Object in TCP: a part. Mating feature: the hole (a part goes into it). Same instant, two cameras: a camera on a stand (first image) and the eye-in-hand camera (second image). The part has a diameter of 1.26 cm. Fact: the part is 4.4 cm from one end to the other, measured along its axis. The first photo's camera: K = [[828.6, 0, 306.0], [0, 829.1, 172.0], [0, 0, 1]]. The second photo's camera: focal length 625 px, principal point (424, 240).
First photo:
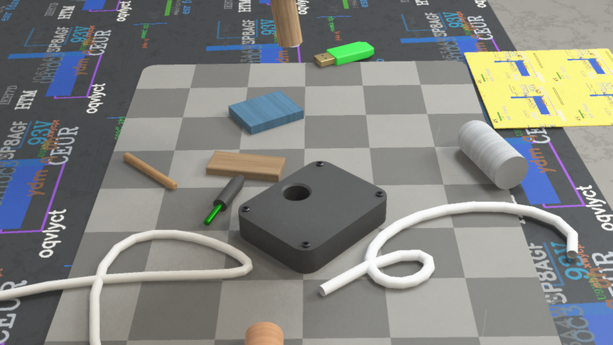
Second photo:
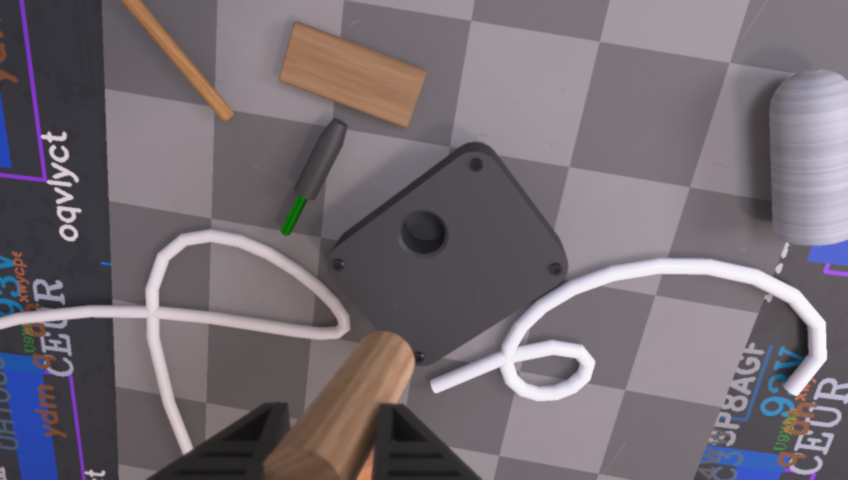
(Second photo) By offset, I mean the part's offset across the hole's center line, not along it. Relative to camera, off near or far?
Near

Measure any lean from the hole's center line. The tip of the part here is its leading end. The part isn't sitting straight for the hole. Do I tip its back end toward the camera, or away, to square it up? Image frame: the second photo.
Away

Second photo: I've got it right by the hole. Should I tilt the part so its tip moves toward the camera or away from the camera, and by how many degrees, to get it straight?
Tip toward the camera, 6°

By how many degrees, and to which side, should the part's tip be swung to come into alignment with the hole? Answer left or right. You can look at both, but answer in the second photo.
9 degrees, left
